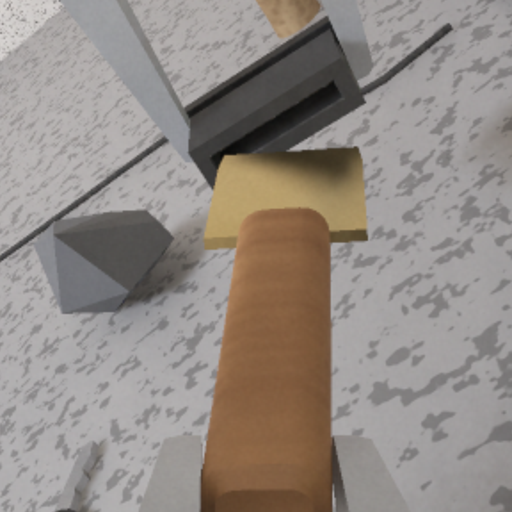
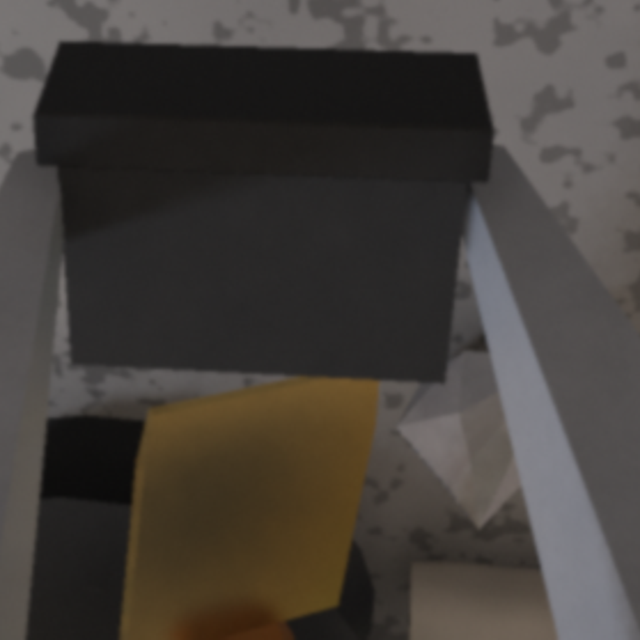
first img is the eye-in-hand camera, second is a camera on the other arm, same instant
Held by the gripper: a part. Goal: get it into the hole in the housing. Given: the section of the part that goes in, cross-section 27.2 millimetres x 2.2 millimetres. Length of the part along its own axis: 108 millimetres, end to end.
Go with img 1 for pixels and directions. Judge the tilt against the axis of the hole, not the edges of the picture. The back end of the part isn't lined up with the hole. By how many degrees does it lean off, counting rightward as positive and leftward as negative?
-5°
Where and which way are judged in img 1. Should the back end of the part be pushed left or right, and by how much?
Right, 5°
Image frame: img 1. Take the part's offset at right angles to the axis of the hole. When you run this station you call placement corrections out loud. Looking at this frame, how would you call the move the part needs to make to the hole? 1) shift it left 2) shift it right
1
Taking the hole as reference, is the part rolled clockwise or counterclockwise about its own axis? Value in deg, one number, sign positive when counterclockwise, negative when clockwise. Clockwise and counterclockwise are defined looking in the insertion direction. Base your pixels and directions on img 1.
-27
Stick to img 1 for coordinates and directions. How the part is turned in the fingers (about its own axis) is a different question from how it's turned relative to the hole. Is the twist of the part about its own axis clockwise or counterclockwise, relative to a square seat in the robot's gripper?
Counterclockwise
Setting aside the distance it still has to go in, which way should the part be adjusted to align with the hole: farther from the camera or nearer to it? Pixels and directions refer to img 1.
Nearer
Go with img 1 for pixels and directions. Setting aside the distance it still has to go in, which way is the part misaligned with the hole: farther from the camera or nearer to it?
Farther
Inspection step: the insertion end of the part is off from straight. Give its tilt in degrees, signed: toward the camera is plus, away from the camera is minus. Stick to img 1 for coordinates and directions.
2°
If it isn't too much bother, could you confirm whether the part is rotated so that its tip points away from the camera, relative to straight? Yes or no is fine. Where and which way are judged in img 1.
No
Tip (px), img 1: [291, 153]
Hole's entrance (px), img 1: [275, 128]
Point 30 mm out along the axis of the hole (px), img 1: [283, 181]
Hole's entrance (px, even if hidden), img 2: [257, 337]
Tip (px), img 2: [268, 387]
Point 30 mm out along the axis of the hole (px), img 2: [253, 551]
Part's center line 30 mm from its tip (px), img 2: [237, 583]
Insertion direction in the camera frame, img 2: [-0.02, -0.87, -0.49]
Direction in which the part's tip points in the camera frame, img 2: [0.08, -0.86, -0.50]
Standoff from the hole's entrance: 9.2 mm
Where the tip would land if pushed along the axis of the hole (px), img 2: [269, 317]
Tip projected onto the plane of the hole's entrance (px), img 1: [288, 138]
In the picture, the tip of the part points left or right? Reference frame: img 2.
right
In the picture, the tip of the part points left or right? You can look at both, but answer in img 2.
right
